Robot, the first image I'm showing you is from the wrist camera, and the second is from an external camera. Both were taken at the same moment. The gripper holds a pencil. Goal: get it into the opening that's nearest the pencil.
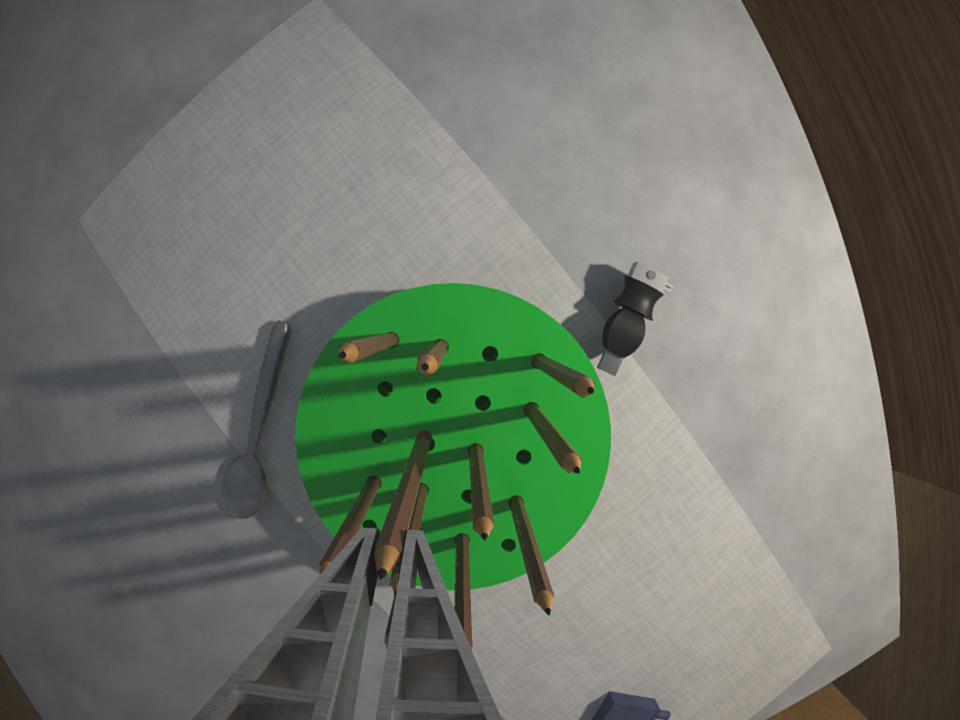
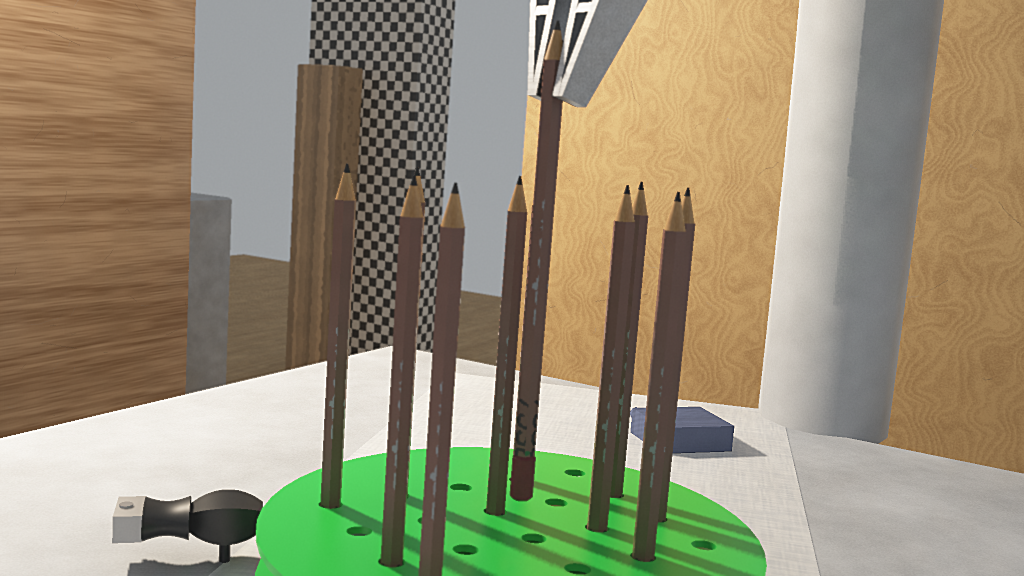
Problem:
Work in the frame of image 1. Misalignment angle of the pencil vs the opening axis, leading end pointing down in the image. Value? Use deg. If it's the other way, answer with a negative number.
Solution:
0
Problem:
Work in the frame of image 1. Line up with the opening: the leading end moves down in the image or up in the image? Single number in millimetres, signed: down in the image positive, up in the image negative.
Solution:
7
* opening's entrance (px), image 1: (427, 444)
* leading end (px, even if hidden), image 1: (424, 436)
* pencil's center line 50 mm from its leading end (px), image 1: (415, 465)
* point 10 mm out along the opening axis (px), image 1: (425, 448)
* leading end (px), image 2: (520, 498)
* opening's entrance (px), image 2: (533, 538)
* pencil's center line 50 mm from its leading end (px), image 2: (533, 337)
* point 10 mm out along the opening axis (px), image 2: (536, 507)
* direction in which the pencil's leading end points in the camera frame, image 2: [-0.07, 0.99, 0.15]
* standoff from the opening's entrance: 14 mm
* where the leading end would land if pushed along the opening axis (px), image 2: (517, 542)
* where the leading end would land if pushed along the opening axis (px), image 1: (426, 430)
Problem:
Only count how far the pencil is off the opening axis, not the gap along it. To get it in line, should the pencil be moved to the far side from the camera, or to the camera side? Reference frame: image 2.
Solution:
To the far side from the camera, 5 mm.
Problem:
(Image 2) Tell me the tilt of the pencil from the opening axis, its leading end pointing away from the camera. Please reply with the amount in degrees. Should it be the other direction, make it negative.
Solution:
0
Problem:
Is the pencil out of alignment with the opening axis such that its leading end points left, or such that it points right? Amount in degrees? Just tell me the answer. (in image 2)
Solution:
0°
